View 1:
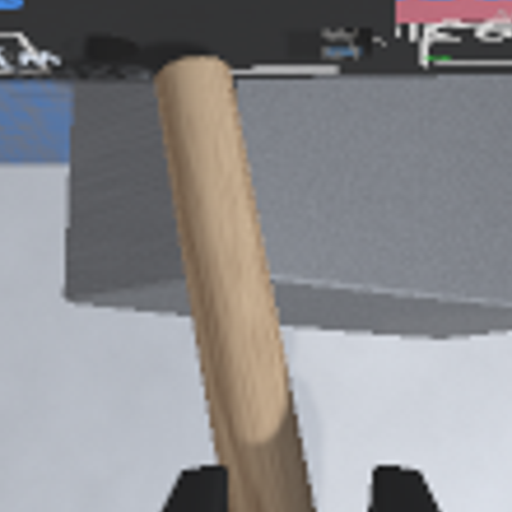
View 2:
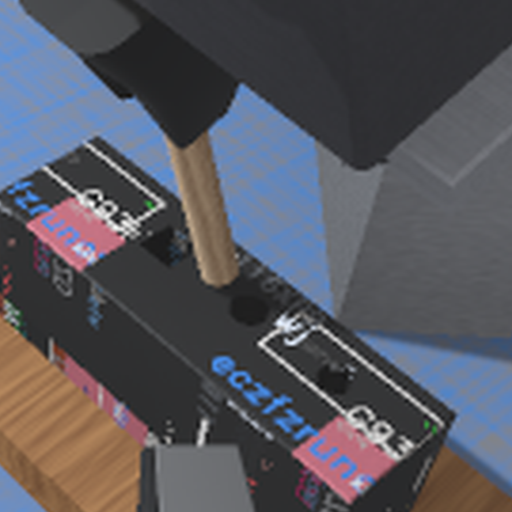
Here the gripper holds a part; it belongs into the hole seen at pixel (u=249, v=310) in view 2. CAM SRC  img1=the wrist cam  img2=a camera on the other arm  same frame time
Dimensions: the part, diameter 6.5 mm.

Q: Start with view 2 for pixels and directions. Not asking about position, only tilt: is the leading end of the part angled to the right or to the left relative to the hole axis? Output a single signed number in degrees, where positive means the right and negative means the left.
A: 17
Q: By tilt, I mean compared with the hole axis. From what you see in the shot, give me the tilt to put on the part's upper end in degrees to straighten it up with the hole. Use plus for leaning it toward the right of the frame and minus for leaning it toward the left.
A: 17°
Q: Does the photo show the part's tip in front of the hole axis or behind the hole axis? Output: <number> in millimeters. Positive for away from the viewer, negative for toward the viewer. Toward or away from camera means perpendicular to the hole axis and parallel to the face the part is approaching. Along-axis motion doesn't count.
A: 5
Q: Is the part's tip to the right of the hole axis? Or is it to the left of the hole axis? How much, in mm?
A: left, 6 mm
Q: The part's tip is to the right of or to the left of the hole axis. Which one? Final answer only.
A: left
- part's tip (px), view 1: [191, 72]
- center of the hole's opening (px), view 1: [100, 48]
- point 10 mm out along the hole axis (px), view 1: [95, 162]
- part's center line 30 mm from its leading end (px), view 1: [252, 412]
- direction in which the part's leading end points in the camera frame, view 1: [-0.19, -0.82, 0.54]
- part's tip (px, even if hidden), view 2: [220, 273]
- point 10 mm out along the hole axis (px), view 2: [258, 269]
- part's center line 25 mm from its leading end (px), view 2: [194, 164]
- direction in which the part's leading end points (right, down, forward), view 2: [0.25, 0.59, 0.76]
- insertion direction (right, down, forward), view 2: [-0.04, 0.61, 0.79]
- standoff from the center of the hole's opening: 2 mm
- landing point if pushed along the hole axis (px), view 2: [219, 281]
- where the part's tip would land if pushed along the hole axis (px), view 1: [192, 49]
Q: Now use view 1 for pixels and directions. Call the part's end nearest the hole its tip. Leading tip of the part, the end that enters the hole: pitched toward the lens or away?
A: Away
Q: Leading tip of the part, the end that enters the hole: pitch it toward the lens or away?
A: Toward the lens
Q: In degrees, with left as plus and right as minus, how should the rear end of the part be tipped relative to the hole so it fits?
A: +9°
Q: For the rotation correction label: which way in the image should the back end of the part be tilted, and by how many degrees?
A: Left, 9°
